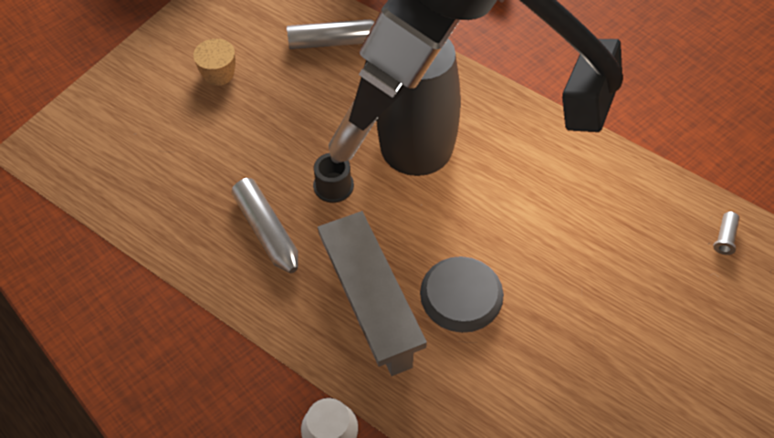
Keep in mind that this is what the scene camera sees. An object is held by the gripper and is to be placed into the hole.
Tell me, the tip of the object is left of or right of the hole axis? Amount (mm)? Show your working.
Tip at (335, 158), hole at (331, 167)
Gap along the axis ≈ 11.5 mm
Pushed straight in, it lands at (336, 167)
Its miss has a component of 4.6 px right
Scale that way ≈ 1.3 px/mm
Offset = 4.6 / 1.3 = 3.5 mm
So: 3.5 mm right
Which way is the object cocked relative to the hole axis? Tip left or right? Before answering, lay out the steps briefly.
Tip at (335, 158)
30 mm back along its center line: (349, 135)
If it were straight, that would be at (333, 134)
The difference has a component of 15.9 px right
At about 1.37 px/mm, that's 15.9 / 1.37 = 11.6 mm
Its rear end leans asin(11.6 / 30) = 23° that way, so its tip points left
So: Left
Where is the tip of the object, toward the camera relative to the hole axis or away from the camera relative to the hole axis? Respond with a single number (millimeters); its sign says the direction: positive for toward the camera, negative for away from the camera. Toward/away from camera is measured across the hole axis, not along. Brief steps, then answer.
Tip at (335, 158), hole at (331, 167)
Gap along the axis ≈ 11.5 mm
Pushed straight in, it lands at (336, 167)
Its miss has a component of 1.2 px toward the camera
Scale that way ≈ 1.06 px/mm
Offset = 1.2 / 1.06 = 1.1 mm
So: 1.1
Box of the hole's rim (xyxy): [318, 156, 345, 178]
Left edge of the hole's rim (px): (318, 168)
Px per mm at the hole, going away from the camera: 1.1
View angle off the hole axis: 36°
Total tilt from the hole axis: 23°
